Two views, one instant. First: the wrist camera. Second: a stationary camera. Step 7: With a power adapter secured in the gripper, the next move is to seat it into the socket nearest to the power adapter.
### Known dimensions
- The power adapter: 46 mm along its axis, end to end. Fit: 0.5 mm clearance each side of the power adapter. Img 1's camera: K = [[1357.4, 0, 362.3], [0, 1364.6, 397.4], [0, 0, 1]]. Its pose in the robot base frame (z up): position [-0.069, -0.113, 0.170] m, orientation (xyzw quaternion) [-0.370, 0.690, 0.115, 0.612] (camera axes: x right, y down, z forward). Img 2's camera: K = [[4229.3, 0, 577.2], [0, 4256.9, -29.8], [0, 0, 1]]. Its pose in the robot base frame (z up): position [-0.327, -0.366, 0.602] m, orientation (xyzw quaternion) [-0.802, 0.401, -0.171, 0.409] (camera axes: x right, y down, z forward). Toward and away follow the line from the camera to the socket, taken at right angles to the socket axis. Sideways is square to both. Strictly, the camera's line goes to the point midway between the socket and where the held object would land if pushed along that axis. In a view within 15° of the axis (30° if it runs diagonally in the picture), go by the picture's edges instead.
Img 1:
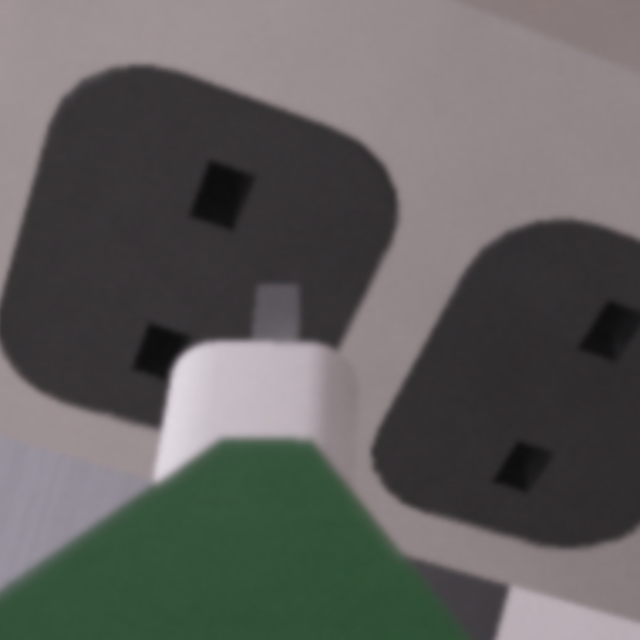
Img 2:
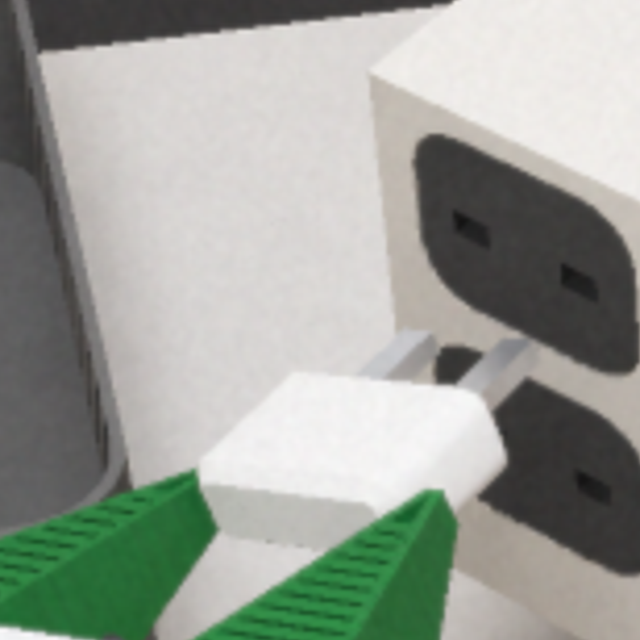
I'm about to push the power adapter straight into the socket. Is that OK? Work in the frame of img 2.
Not yet. Tilt the power adapter's back end 3° toward the top of the picture and 2° to the far side, pivoting on its leading end. Twist it 21° clockwise, as seen from its back end. Move the power adapter 5 mm toward the top of the picture and 12 mm to the near side. Then push it straight in.
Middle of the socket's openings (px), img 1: [189, 278]
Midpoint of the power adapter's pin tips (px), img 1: [281, 397]
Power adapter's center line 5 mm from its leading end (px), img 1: [279, 427]
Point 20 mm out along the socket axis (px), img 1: [164, 401]
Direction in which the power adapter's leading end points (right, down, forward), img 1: [0.00, -0.61, 0.79]
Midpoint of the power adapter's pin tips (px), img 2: [473, 342]
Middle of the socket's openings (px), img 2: [525, 256]
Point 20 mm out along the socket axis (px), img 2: [444, 326]
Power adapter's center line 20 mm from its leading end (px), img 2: [398, 417]
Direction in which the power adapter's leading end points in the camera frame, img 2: [0.57, -0.52, 0.63]
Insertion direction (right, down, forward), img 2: [0.62, -0.50, 0.60]
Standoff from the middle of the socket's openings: 10 mm
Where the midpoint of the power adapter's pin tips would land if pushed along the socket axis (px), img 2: [514, 306]
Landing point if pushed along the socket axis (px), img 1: [288, 334]
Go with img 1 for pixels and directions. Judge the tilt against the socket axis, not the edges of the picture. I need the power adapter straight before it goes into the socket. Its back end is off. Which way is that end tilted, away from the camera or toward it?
Toward the camera.
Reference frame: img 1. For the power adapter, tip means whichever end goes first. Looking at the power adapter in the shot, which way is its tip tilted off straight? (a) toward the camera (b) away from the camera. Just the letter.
b
